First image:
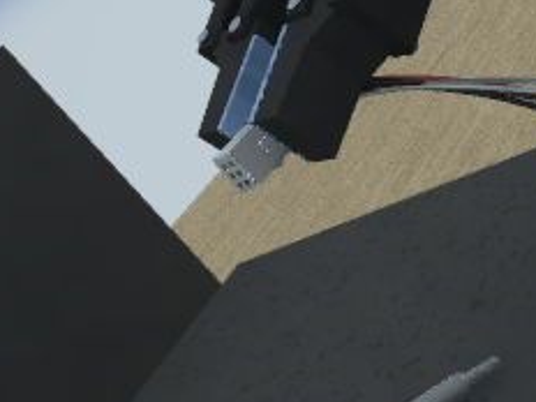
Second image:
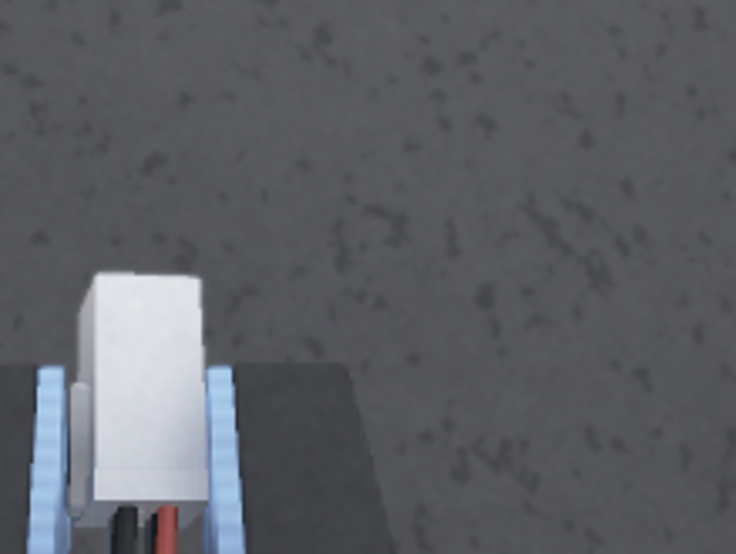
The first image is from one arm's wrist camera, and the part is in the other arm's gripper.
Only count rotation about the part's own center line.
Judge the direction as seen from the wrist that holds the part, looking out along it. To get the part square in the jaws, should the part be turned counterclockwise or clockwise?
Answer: Counterclockwise
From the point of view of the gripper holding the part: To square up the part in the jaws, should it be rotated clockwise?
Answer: No
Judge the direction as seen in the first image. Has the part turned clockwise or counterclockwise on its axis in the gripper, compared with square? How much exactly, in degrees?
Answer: Counterclockwise, 9°
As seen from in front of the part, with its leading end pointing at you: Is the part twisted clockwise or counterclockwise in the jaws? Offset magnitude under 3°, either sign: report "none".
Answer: Counterclockwise
